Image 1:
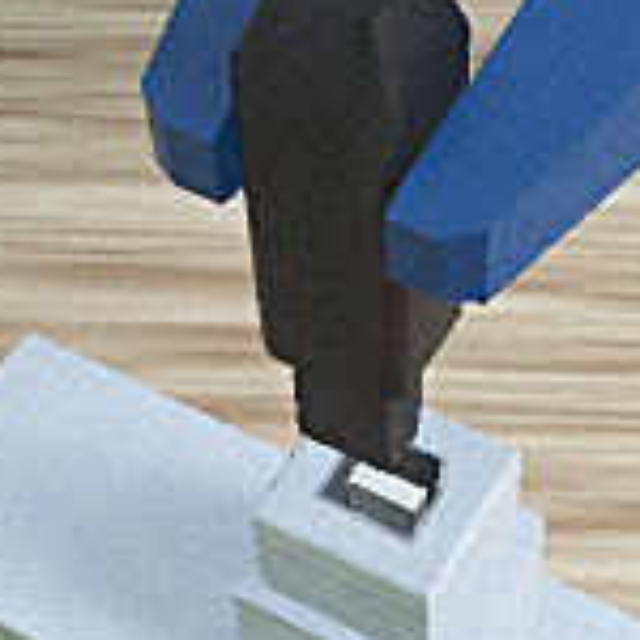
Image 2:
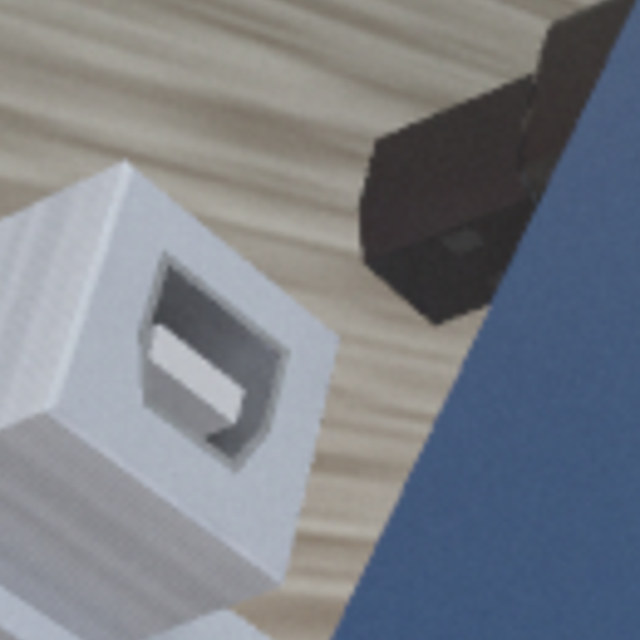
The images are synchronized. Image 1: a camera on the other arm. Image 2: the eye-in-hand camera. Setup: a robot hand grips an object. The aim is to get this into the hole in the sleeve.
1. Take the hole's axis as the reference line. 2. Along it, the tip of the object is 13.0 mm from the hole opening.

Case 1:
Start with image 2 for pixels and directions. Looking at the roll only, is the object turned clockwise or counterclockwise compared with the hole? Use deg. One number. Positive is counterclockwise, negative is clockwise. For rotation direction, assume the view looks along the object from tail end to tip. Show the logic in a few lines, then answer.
Across its tip, its midline runs from (357, 194) to (458, 285)
Matched to the hole, that would run from (357, 194) to (458, 285)
So it's rolled about 0°
Answer: 0

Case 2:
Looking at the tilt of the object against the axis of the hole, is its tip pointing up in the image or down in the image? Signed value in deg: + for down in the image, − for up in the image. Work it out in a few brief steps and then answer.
Tip at (408, 240)
10 mm back along its center line: (566, 177)
If it were straight, that would be at (565, 170)
The difference has a component of 6.4 px down in the image
At about 20.39 px/mm, that's 6.4 / 20.39 = 0.3 mm
Its tail end leans asin(0.3 / 10) = 2° that way, so its tip points up in the image
Answer: -2

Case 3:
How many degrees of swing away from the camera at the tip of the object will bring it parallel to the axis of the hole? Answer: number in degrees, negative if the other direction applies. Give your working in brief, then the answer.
If it were straight, the object would be seen about 55° from end-on
It's seen about 54° from end-on
Its tail end leans 55 - 54 = 1° closer to the camera, so its tip points farther from the camera
Answer: -1
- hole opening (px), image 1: (387, 480)
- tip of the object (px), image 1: (367, 422)
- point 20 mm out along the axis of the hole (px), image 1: (381, 342)
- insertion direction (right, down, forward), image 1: [0.03, 0.54, 0.84]
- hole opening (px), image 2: (208, 369)
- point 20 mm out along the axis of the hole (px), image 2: (513, 236)
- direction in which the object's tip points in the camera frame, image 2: [-0.85, 0.35, 0.39]
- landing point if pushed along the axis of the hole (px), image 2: (217, 325)
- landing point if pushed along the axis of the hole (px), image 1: (372, 506)

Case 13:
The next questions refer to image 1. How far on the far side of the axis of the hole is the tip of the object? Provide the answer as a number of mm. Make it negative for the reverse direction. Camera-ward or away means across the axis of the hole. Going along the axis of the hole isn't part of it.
-2.5

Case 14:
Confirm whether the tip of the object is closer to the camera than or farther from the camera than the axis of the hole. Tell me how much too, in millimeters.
2.5 mm closer
